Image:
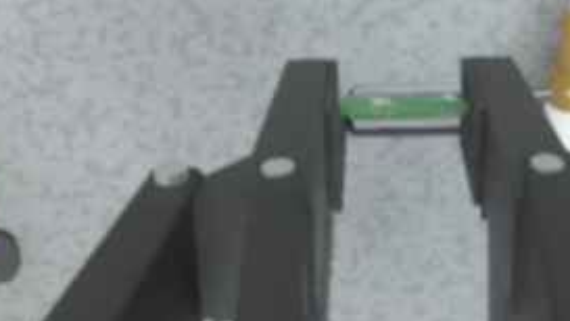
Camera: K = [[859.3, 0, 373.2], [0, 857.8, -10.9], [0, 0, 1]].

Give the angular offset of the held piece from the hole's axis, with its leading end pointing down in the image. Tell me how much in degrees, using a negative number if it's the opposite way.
-11
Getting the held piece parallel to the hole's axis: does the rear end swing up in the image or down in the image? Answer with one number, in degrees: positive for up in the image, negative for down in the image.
11
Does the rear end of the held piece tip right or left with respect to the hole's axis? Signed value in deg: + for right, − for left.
1
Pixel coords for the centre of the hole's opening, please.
(420, 101)
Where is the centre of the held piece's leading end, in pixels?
(395, 100)
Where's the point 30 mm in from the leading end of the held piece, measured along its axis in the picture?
(402, 108)
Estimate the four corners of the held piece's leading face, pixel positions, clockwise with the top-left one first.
(341, 96), (449, 94), (449, 104), (341, 105)
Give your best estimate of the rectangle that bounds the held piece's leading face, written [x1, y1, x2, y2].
[341, 94, 449, 105]
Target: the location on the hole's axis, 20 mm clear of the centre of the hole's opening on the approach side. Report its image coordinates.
(425, 88)
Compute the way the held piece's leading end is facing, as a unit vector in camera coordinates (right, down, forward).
[-0.02, 0.08, 1.00]
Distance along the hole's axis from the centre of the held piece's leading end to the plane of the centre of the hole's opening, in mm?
Hard to tell from nearly end-on: about 0 to 16 mm. A look from the side would settle it.
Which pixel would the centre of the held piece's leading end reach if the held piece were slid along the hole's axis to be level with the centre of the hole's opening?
(395, 100)
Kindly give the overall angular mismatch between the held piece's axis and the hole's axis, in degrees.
11°
